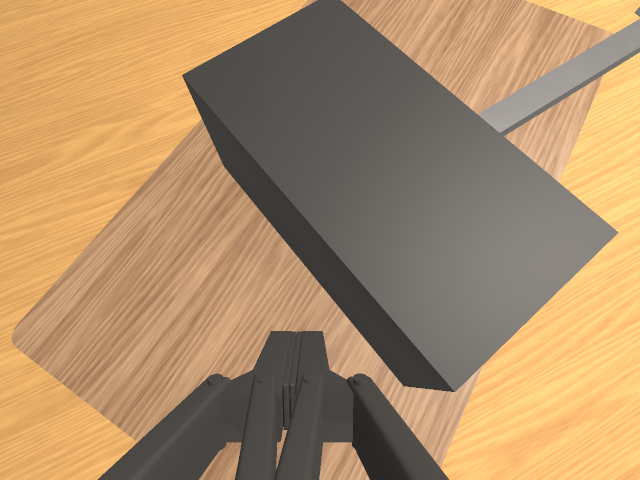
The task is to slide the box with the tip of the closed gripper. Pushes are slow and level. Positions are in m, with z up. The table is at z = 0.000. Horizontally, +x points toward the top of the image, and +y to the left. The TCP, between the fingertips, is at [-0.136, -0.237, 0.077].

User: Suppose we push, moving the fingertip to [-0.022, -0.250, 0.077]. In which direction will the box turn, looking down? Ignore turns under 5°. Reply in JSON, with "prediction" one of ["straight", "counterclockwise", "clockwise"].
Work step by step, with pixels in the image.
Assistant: The push goes from [297, 348] to [327, 127].
In the image, it goes mostly up.
The center of mass is at [367, 190]. Projected to the push's height, it's at [375, 159].
The push's line passes left of the center of mass.
Pushing up, left of the center of mass, turns it clockwise.
Answer: {"prediction": "clockwise"}

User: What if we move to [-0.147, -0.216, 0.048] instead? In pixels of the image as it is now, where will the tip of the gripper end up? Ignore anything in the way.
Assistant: [258, 377]

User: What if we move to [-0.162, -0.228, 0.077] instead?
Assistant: [272, 416]

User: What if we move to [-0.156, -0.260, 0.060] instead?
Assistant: [350, 398]

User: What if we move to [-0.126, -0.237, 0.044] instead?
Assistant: [301, 334]

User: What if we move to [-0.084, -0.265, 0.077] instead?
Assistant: [358, 234]

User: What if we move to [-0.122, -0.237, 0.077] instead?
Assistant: [297, 315]

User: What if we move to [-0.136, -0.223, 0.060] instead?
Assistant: [270, 351]

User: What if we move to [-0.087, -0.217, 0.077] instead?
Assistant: [258, 239]
